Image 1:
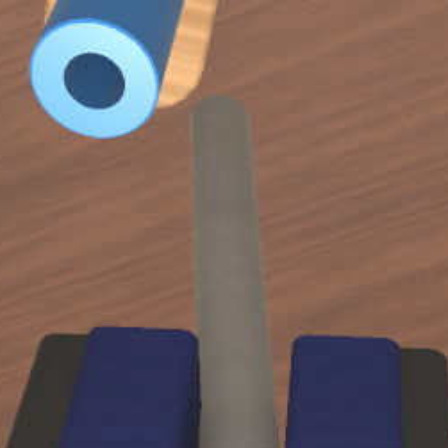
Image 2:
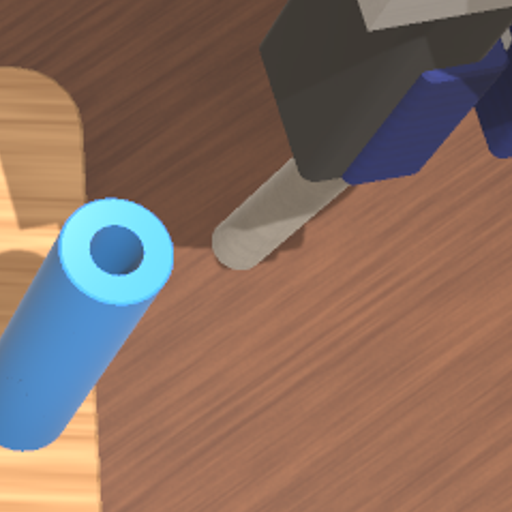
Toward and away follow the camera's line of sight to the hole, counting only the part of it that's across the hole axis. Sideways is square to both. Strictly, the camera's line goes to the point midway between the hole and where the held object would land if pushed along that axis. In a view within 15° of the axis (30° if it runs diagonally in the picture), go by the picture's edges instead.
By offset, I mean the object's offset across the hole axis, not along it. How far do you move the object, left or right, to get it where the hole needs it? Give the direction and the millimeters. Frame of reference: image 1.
18.0 mm left
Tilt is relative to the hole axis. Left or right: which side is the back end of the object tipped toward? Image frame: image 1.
Right
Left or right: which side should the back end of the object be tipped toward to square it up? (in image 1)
Left
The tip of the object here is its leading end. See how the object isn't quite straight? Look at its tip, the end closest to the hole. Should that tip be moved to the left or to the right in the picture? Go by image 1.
Right
